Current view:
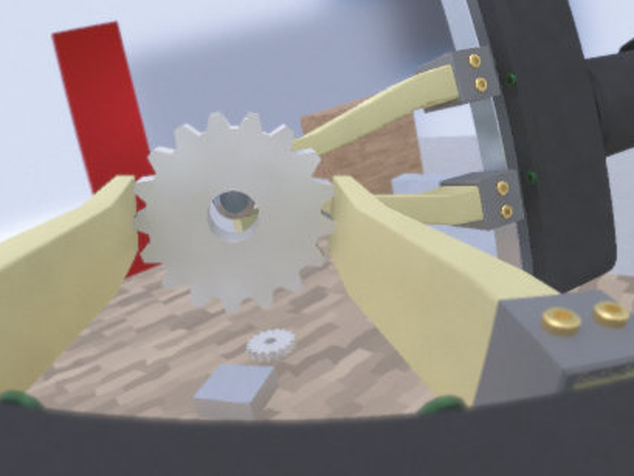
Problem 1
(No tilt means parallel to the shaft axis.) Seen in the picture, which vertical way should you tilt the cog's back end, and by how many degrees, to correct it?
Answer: Up, 8°
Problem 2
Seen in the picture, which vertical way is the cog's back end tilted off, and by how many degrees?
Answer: Down, 8°
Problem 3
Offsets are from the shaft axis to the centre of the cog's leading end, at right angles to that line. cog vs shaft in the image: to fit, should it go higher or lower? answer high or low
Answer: high
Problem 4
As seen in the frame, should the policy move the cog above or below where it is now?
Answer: Above
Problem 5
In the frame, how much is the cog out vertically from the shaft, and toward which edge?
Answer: 3 mm, toward the bottom edge
